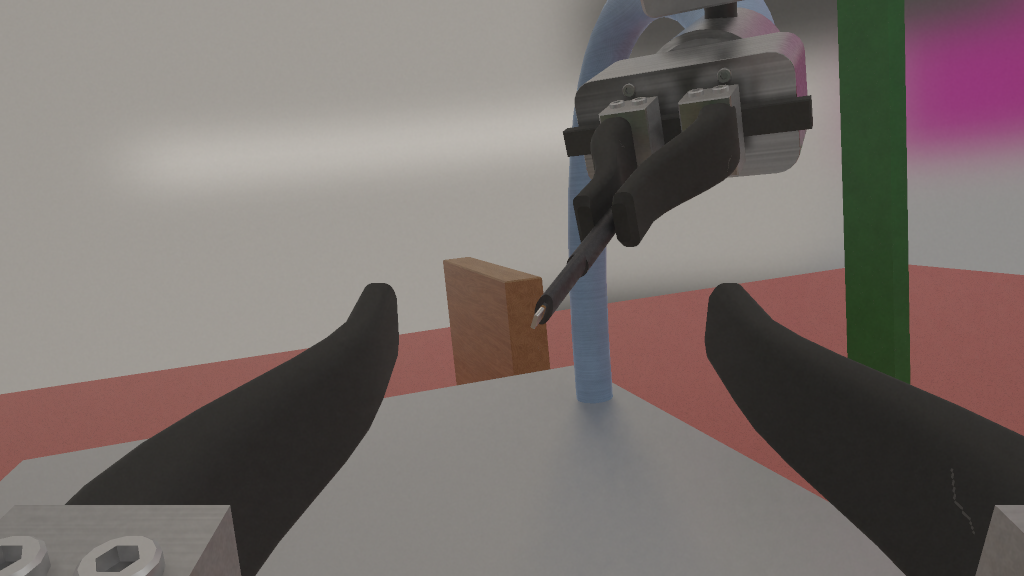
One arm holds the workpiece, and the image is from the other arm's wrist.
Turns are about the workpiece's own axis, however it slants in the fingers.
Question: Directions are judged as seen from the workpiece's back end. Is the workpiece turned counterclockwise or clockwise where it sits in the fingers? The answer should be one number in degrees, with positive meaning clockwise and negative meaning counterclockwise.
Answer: -28

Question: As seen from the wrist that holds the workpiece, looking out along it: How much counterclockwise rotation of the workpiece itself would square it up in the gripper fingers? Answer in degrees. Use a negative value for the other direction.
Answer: -28

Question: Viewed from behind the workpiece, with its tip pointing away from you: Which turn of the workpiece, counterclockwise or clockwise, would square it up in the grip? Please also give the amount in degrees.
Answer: 28° clockwise

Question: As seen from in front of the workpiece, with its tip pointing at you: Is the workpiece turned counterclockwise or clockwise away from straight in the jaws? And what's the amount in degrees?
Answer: 28° clockwise
